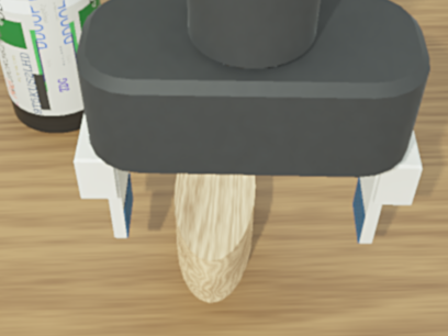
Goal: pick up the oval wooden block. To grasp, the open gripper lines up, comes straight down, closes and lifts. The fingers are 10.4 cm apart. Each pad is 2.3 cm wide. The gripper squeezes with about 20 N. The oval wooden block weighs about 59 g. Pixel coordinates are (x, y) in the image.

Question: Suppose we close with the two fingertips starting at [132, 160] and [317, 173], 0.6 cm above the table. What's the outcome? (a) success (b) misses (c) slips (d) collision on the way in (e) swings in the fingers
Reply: a
